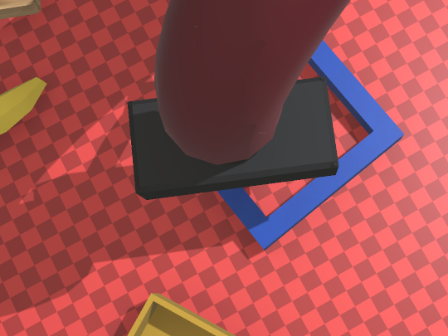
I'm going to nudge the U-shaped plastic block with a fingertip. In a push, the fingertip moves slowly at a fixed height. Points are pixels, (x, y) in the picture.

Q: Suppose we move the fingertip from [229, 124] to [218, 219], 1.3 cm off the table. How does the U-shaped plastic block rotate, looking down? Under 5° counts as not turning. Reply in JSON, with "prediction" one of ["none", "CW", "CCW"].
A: {"prediction": "CCW"}
